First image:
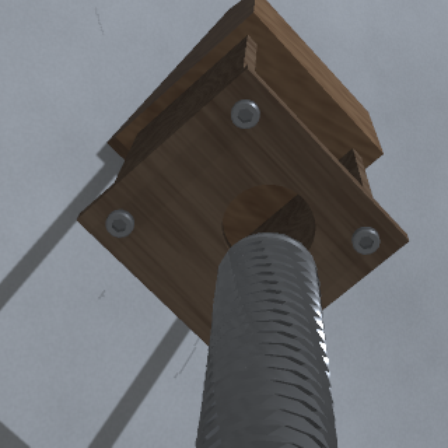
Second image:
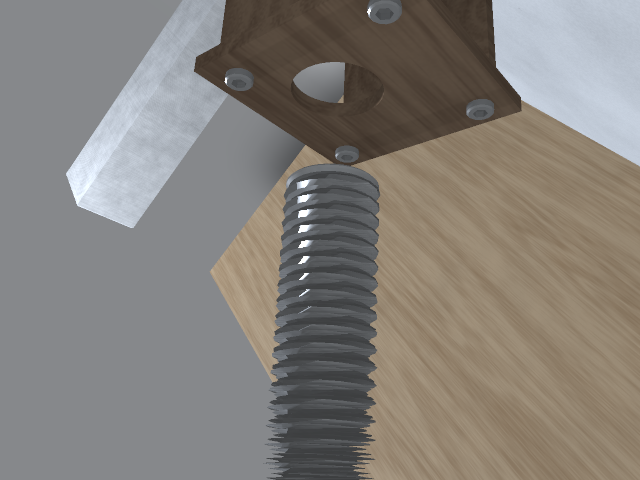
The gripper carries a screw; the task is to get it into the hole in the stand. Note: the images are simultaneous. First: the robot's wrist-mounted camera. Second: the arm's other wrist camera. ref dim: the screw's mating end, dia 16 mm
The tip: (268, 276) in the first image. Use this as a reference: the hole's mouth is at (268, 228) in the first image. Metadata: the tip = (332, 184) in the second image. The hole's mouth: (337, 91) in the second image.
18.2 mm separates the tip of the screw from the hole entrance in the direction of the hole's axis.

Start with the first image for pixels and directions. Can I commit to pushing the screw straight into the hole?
Yes. It's lined up and straight, so push it straight in.
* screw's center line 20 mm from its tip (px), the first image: (267, 346)
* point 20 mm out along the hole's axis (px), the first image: (268, 282)
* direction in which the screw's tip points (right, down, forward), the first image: [0.00, -0.29, 0.96]
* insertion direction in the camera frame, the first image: [0.00, -0.29, 0.96]
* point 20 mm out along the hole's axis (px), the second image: (332, 194)
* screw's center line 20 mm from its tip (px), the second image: (326, 301)
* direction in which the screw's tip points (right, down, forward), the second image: [0.05, -0.93, 0.36]
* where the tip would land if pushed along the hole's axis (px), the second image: (337, 91)
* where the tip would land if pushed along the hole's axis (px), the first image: (268, 228)
